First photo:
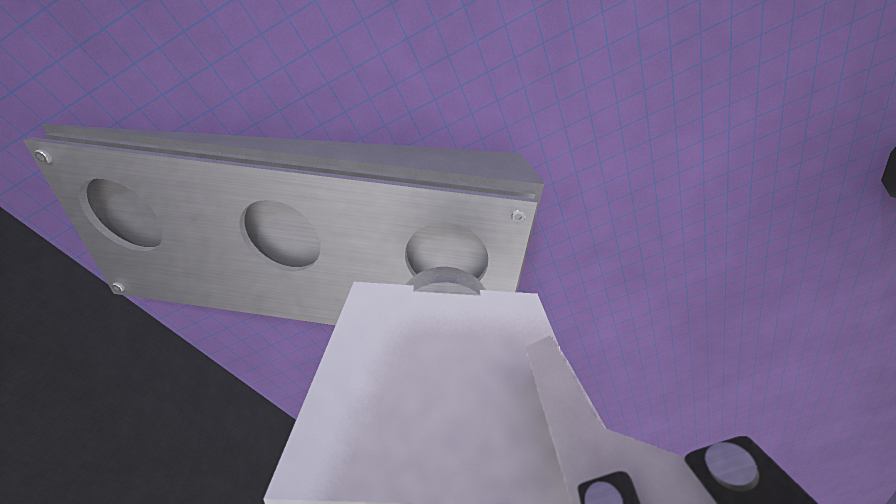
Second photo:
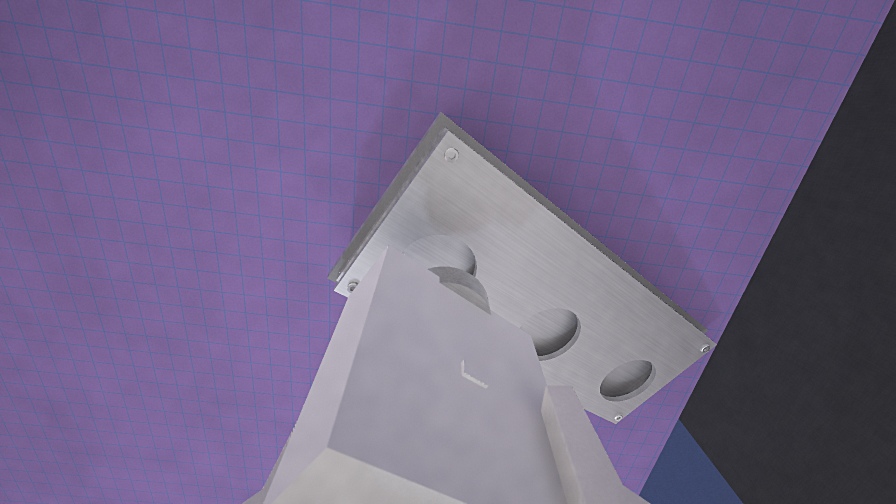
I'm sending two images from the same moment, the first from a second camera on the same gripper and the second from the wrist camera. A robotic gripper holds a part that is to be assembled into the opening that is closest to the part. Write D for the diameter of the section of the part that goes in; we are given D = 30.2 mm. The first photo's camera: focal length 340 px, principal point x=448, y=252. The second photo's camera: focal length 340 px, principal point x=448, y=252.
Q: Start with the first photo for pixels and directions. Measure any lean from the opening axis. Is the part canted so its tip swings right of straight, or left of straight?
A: Left
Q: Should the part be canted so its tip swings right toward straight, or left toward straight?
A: Right
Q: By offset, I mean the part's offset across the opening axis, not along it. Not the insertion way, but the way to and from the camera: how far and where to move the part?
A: 1 mm closer to the camera
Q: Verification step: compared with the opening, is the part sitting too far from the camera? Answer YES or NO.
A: YES
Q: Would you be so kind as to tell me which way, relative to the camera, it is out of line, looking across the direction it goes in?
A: Away from the camera
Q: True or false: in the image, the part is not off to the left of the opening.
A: True
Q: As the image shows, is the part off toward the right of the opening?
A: Yes
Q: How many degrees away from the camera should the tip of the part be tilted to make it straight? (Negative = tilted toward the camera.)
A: -5°
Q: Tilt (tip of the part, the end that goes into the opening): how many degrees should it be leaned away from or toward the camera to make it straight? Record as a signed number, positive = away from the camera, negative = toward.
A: -5°
